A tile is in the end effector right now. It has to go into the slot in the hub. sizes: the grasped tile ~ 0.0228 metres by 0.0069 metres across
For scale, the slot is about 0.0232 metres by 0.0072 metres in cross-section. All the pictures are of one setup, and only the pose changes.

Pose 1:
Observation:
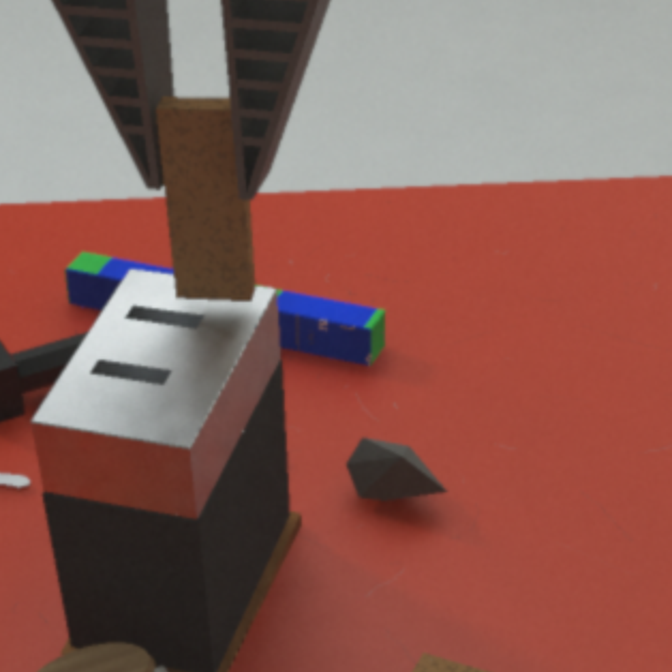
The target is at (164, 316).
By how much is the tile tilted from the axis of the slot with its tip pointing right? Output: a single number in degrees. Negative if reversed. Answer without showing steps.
0

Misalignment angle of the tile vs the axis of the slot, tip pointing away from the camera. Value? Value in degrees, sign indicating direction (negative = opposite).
-1

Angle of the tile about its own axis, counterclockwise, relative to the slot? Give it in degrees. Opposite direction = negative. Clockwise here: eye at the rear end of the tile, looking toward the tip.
8

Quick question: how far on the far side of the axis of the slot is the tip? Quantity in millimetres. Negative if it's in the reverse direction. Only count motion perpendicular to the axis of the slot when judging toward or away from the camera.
1.9

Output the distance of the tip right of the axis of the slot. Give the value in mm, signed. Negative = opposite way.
15.9

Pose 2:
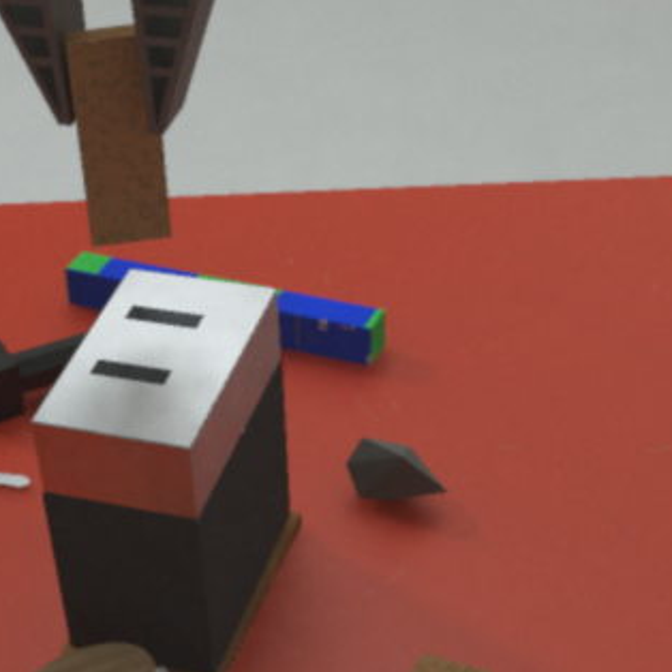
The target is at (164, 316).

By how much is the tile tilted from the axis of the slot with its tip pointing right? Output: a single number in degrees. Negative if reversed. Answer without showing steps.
-1

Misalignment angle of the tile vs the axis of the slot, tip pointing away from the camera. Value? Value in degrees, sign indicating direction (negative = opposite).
0

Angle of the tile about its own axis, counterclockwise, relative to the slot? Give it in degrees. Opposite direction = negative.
26

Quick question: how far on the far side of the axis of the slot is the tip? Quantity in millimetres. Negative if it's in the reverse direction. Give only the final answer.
-1.6

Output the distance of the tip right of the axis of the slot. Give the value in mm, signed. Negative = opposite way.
-6.9

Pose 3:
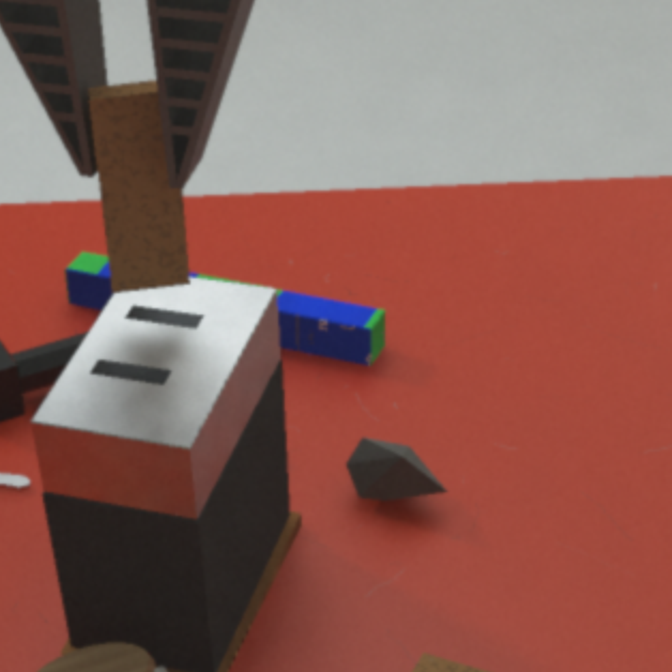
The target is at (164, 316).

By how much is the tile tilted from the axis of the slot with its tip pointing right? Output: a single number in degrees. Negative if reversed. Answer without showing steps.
-1

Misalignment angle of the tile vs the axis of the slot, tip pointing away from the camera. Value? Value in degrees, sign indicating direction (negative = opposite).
0

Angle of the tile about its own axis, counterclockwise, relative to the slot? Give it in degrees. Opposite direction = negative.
26

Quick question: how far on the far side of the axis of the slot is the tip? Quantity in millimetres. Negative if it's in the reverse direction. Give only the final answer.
-0.7

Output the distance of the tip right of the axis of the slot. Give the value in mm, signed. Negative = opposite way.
-2.9

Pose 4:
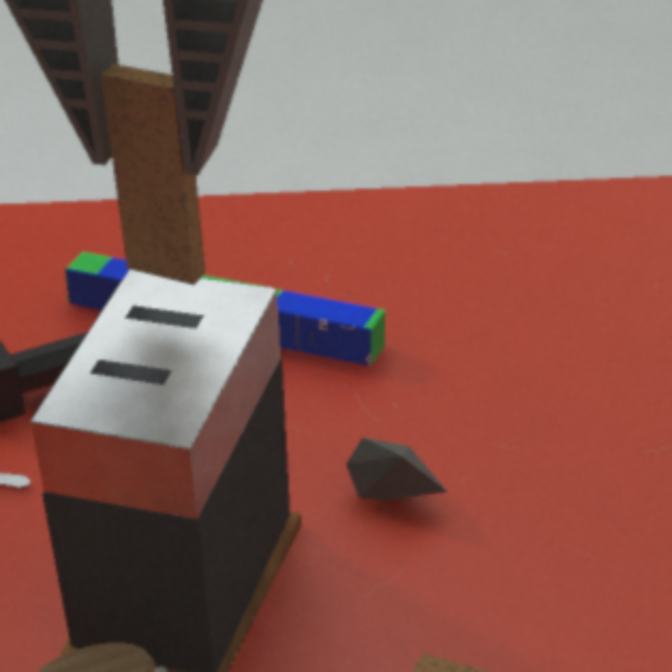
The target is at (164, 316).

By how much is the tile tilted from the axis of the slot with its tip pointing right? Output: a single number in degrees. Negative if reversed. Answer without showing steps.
1

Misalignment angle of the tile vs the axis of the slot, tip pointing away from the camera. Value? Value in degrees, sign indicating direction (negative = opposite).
0

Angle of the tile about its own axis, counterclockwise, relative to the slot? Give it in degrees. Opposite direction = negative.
-10

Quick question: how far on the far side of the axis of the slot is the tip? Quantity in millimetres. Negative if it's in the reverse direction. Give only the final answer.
-0.4

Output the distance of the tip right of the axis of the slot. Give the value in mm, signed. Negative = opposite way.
2.0

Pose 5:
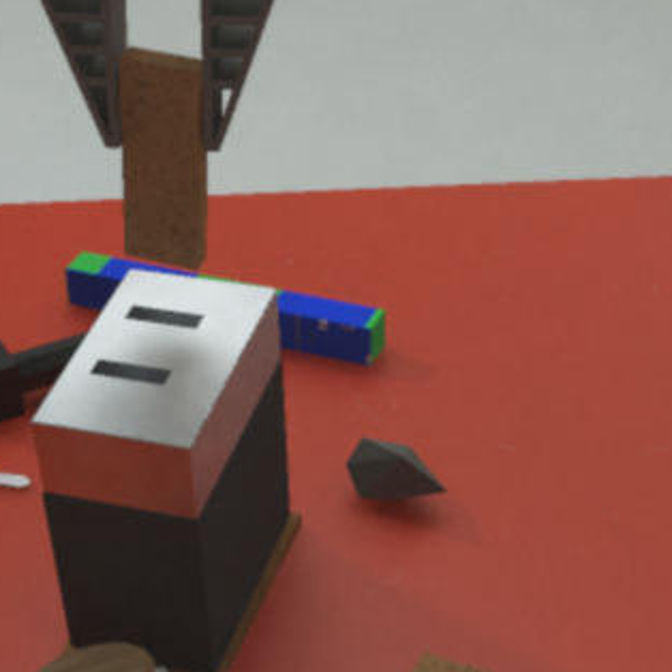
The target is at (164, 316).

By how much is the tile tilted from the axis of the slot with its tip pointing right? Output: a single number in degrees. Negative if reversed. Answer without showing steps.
-5

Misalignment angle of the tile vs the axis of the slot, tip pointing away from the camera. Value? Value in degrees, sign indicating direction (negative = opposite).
1

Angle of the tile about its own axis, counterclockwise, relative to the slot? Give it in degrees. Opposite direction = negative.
-1

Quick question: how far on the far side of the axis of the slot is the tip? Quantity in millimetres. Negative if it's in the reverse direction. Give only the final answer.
0.4

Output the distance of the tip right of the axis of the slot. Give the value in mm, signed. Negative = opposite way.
2.3
